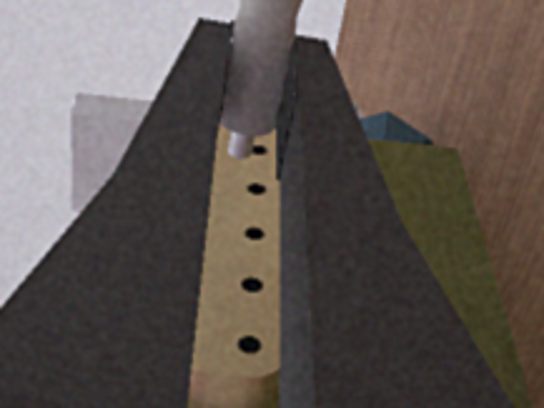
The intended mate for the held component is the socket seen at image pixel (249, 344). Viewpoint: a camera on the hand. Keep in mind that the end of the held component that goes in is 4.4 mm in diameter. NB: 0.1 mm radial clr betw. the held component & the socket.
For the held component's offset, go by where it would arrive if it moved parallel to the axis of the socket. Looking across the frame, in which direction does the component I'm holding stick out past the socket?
To the left.
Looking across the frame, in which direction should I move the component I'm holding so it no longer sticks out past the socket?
To the right.
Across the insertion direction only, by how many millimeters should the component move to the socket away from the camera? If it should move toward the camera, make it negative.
-13.4 mm
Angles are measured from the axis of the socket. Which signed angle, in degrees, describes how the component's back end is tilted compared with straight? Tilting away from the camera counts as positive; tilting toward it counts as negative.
+3°
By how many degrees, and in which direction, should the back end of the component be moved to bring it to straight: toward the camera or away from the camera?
3°, toward the camera
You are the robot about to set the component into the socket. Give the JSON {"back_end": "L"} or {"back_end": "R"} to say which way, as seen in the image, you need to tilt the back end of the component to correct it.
{"back_end": "L"}
